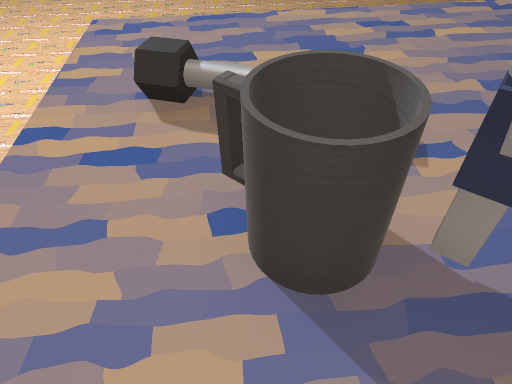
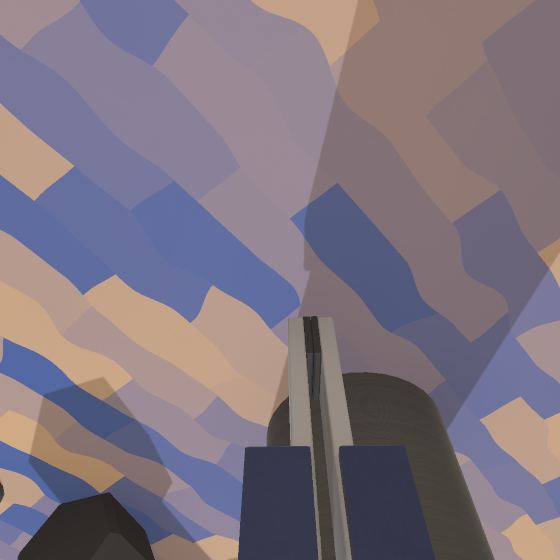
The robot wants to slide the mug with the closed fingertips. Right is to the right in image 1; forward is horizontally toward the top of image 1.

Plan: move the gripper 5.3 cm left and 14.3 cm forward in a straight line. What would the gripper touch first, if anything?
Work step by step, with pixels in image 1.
Path of the gripper's tip: (450, 250) to (319, 108)
Height above the table: 1.6 cm to 1.6 cm
After 3.0 cm, a finger hits the mug at (410, 135).
Answer: The mug
